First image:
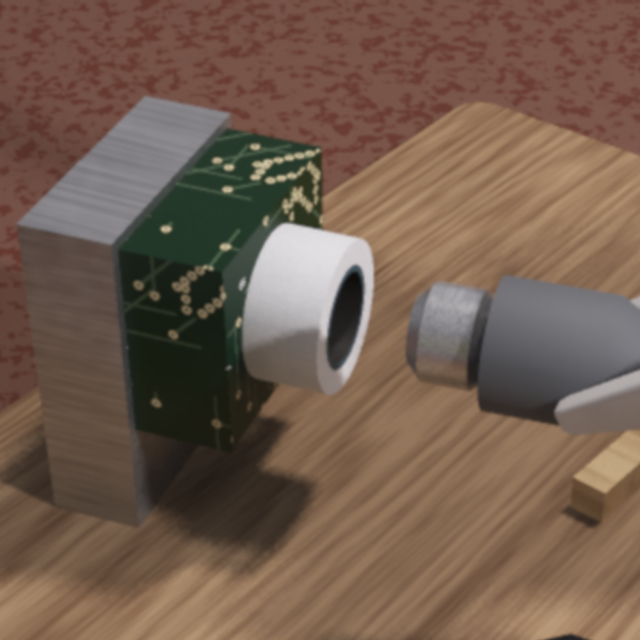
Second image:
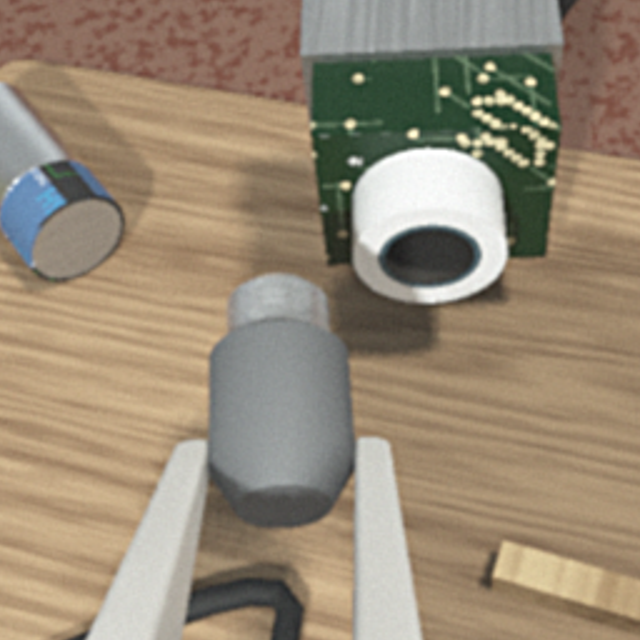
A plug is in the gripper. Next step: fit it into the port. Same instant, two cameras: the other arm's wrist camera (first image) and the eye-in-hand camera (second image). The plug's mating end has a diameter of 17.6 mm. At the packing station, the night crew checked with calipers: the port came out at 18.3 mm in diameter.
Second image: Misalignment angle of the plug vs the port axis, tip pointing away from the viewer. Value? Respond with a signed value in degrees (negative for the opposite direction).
0

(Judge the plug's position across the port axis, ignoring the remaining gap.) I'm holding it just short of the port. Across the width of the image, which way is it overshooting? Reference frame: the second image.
To the left.

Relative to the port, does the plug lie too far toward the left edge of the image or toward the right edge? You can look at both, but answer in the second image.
It lies too far toward the left edge.

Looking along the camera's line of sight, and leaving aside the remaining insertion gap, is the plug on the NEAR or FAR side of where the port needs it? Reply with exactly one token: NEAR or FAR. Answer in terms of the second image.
NEAR

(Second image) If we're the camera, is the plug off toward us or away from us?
toward us

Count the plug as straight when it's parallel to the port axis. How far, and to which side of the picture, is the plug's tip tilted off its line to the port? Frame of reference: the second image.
3° to the left

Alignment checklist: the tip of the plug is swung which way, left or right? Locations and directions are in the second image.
left
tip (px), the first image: (415, 329)
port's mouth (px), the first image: (346, 317)
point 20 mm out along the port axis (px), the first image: (444, 339)
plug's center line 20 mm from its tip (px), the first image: (528, 349)
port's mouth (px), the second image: (430, 257)
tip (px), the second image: (276, 294)
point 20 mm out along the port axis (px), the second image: (434, 340)
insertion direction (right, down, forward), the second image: [-0.01, -0.82, 0.57]
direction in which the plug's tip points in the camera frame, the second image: [-0.07, -0.82, 0.57]
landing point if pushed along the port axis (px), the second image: (281, 193)
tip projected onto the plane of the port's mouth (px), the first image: (289, 301)
